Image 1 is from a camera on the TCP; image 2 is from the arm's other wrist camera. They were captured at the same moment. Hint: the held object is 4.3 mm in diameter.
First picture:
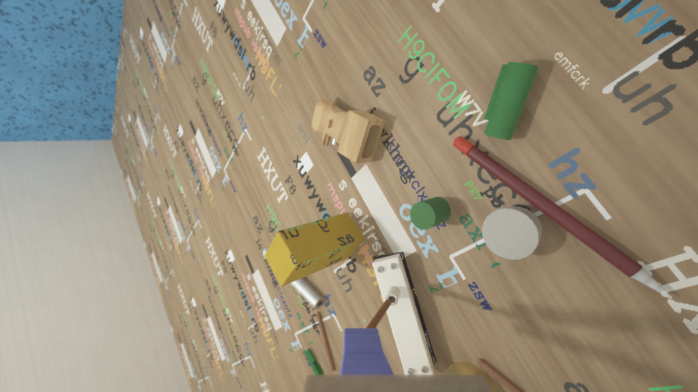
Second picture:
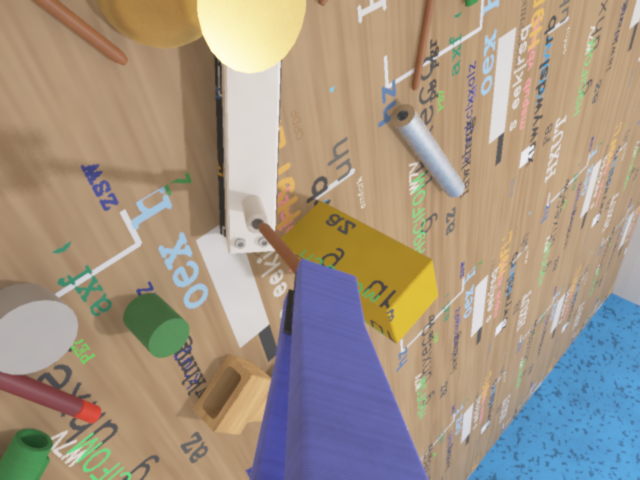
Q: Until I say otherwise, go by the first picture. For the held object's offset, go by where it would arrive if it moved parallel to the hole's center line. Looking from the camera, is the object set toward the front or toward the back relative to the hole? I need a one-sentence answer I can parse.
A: It is set toward the back.

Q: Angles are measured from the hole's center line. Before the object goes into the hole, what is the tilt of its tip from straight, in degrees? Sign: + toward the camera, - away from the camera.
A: +11°

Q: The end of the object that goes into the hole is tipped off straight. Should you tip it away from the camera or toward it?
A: away

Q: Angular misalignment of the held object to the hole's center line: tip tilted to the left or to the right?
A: Right

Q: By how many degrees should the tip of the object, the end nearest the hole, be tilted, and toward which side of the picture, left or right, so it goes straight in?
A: 7° to the left

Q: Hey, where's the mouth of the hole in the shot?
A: [391, 299]

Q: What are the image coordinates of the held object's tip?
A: [389, 300]

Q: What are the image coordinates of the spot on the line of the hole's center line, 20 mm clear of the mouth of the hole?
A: [387, 311]

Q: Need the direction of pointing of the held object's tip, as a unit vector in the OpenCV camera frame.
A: [0.42, -0.13, 0.90]

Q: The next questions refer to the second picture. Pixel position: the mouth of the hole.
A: [257, 224]

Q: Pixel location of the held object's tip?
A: [262, 225]

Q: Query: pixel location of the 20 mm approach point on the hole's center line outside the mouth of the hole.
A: [265, 253]

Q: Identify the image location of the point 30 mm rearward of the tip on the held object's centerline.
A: [294, 263]

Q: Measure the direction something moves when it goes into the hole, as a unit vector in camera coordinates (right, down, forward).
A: [-0.23, -0.51, 0.83]

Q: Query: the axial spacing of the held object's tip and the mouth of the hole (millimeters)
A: 1 mm

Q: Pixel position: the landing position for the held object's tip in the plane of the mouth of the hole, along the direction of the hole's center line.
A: [261, 224]

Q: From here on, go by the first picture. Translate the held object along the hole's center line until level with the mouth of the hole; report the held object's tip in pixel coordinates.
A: [389, 300]

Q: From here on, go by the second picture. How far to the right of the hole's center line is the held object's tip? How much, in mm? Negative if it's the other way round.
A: 1
